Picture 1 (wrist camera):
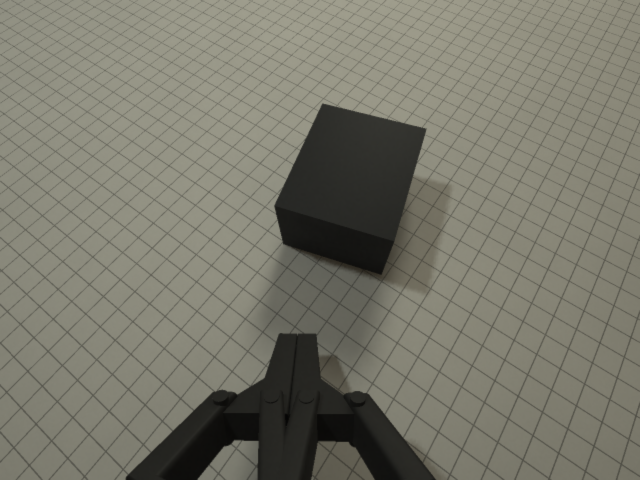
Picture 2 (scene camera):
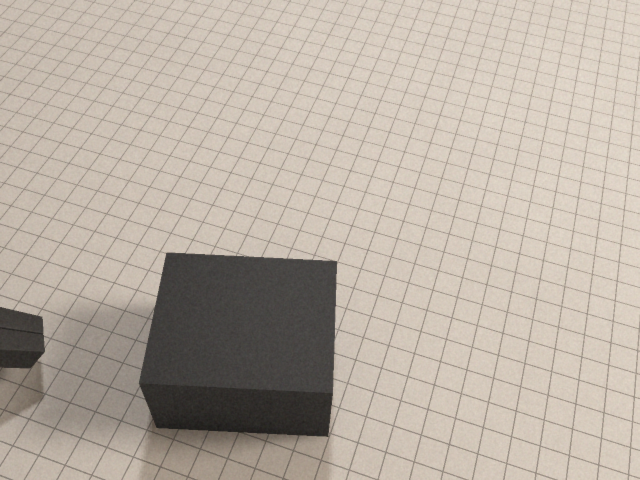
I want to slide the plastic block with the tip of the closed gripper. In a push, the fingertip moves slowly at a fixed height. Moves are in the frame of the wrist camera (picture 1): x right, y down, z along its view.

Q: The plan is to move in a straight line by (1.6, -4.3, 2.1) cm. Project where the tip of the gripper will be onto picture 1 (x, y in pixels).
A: (337, 234)

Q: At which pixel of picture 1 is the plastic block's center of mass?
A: (351, 188)

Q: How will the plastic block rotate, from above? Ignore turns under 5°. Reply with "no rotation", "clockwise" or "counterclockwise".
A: no rotation
